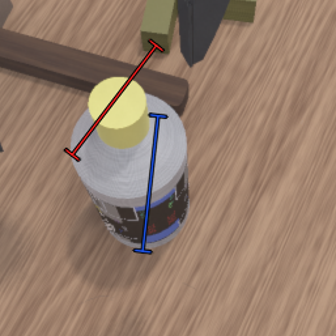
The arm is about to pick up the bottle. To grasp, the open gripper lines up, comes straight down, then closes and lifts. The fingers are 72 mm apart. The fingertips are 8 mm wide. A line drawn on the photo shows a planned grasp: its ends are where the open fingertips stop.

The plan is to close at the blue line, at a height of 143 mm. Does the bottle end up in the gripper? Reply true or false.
false
